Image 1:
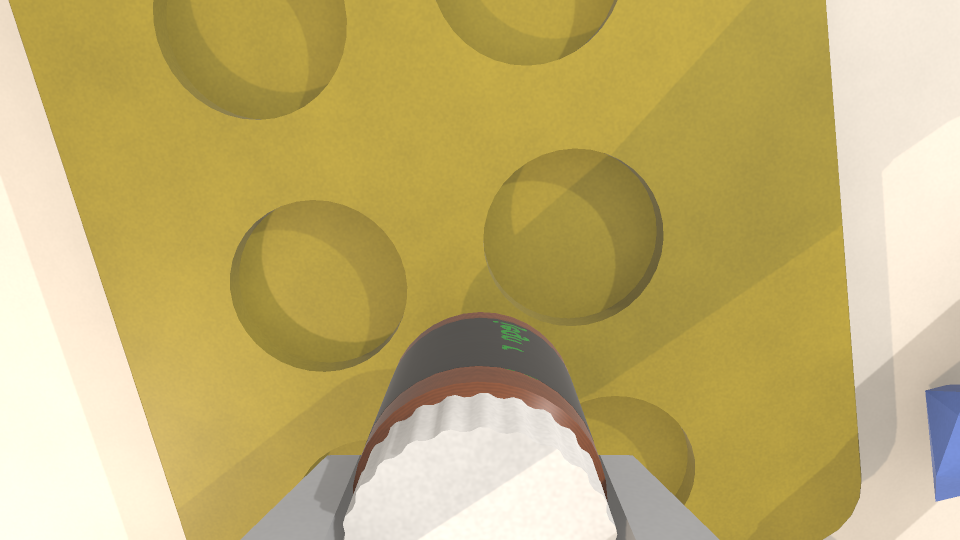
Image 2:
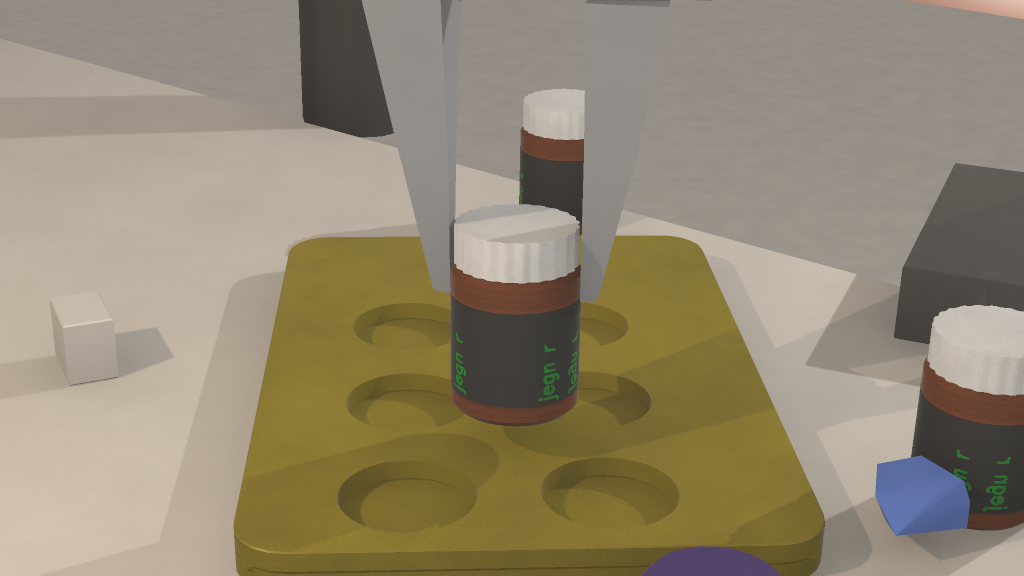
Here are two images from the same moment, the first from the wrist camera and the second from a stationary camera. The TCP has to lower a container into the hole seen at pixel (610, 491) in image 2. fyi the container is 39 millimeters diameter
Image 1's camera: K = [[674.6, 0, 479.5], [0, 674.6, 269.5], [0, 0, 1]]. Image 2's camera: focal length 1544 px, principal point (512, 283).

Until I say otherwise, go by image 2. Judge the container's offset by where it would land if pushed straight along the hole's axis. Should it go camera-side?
Yes.
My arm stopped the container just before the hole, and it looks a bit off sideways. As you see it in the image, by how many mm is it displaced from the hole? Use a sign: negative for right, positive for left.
+29.6 mm
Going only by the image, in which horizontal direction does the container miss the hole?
Leftward
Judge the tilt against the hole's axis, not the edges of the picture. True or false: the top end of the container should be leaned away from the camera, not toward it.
False
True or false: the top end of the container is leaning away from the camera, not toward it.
True
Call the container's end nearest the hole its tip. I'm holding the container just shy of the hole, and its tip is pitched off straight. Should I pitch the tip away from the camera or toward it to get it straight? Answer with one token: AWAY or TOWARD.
AWAY
